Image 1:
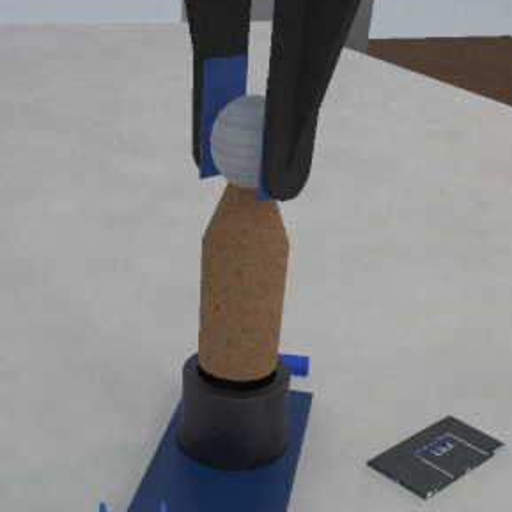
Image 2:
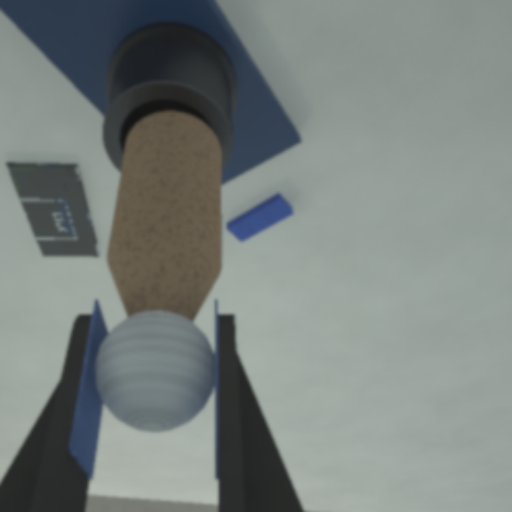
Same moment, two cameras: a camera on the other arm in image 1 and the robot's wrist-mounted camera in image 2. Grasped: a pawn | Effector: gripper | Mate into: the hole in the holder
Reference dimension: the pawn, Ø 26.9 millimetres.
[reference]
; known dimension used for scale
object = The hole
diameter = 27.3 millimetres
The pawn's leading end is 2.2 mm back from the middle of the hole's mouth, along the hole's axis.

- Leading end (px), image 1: [237, 361]
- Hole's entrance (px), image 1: [236, 370]
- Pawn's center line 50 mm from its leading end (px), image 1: [247, 212]
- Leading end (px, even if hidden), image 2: [173, 154]
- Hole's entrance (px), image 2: [167, 144]
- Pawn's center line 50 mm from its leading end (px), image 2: [162, 293]
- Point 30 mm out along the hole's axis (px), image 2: [161, 219]
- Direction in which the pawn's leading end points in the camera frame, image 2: [0.00, -0.82, 0.58]
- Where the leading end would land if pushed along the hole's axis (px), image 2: [173, 149]
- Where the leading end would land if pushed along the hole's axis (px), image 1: [236, 367]

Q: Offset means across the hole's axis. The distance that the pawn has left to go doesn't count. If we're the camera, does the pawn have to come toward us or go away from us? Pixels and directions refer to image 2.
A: toward us

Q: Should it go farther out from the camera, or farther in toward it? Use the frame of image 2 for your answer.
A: Farther in toward the camera, 1 mm.
